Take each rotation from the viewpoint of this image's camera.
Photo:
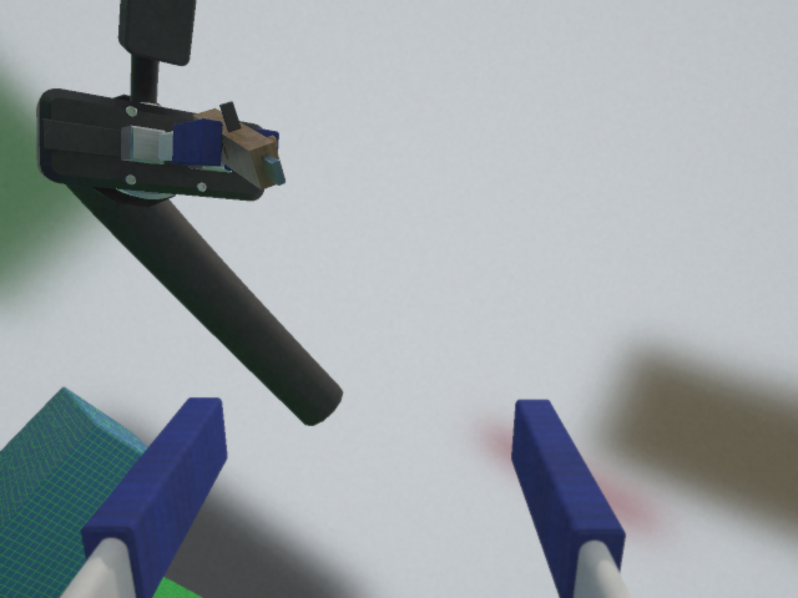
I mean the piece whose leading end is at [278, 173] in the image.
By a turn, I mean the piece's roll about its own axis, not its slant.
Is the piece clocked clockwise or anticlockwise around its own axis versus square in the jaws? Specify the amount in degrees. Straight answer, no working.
26° anticlockwise
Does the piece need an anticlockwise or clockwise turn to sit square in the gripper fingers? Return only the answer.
Clockwise
